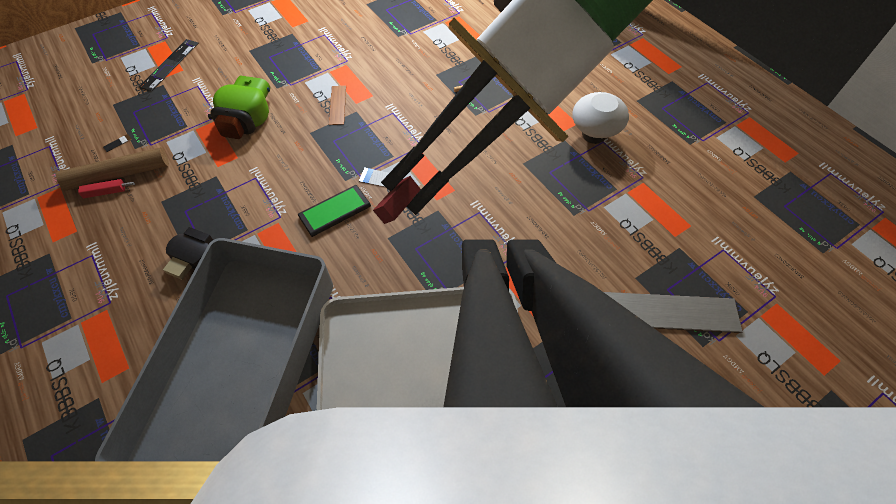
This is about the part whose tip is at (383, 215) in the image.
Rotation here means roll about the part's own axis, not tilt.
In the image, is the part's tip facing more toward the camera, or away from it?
toward
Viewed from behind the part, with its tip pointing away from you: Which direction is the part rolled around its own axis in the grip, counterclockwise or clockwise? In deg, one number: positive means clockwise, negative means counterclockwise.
-12.9
